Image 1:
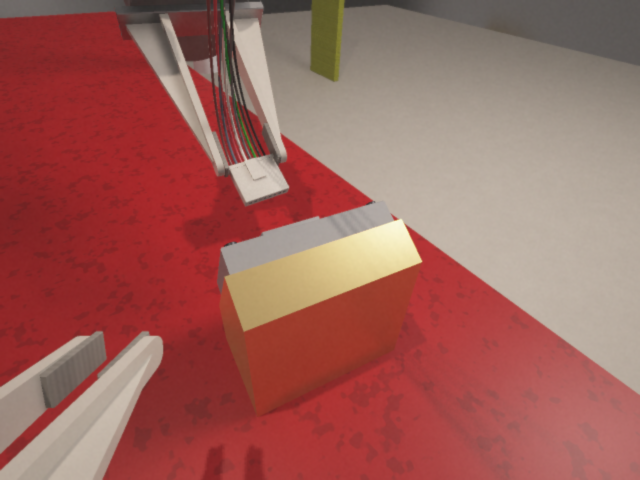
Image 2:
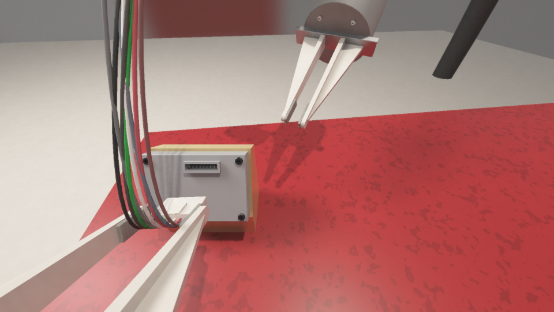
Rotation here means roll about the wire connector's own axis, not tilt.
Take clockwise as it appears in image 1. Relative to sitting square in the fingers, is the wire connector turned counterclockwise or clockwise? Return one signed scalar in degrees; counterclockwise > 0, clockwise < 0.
+0.1
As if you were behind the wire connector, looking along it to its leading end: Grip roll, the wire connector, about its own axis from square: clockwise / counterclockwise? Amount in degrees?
0.1° clockwise
